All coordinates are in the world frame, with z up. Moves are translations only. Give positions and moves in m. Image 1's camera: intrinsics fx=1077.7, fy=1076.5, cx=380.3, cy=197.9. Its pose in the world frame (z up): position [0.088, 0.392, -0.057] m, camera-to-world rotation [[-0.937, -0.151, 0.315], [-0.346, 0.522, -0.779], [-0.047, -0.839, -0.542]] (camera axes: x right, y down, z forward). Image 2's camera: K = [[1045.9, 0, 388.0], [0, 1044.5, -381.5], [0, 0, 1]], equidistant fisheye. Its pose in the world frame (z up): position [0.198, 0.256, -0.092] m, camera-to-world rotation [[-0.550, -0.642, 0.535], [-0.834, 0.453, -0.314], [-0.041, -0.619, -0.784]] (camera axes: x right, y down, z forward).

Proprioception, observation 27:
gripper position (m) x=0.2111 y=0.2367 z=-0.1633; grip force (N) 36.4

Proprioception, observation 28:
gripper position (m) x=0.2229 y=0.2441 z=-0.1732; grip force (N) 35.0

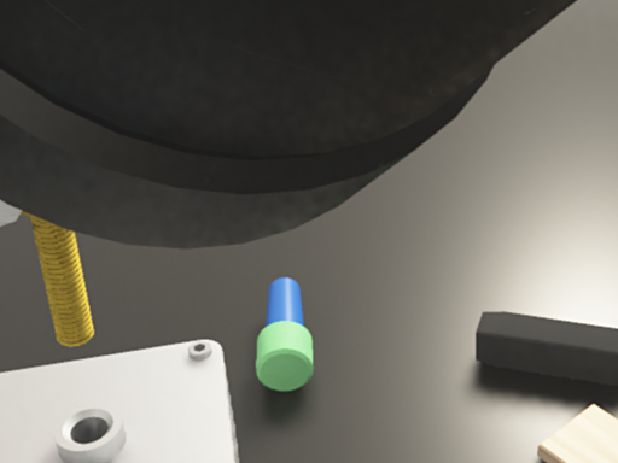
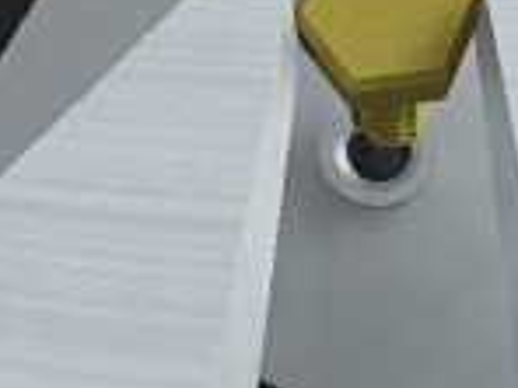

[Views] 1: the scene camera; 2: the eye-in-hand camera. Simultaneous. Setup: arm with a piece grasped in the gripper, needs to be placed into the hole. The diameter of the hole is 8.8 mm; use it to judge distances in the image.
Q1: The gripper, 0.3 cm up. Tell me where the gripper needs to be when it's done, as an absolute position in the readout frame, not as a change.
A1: x=0.2229 y=0.2441 z=-0.1702

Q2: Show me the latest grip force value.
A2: 35.0 N
